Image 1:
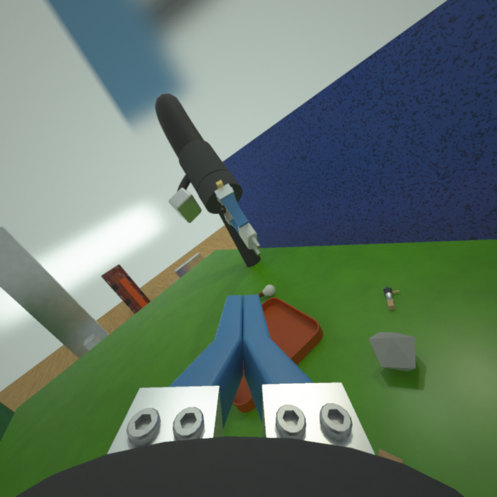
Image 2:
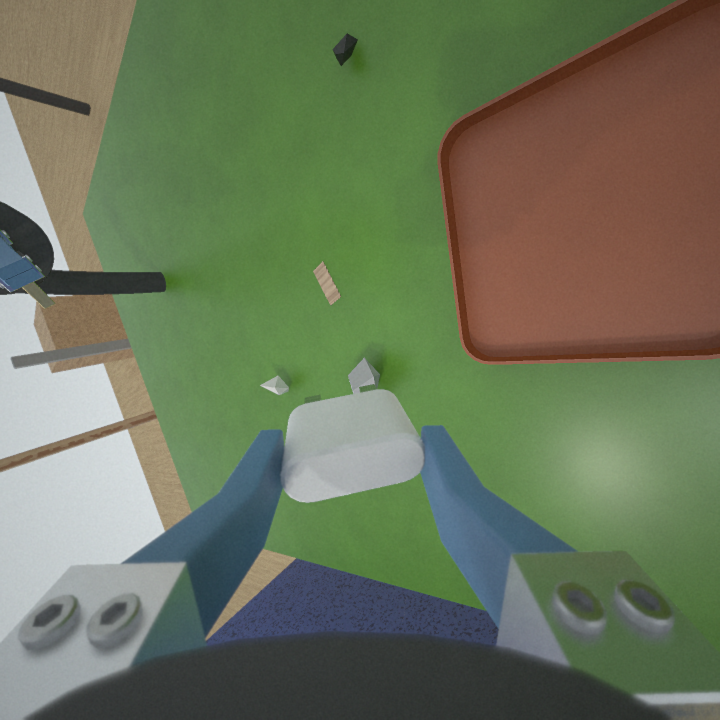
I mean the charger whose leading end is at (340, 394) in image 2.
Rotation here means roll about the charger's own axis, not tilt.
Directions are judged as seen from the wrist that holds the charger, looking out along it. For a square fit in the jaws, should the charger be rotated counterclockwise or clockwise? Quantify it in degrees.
Clockwise, 7°
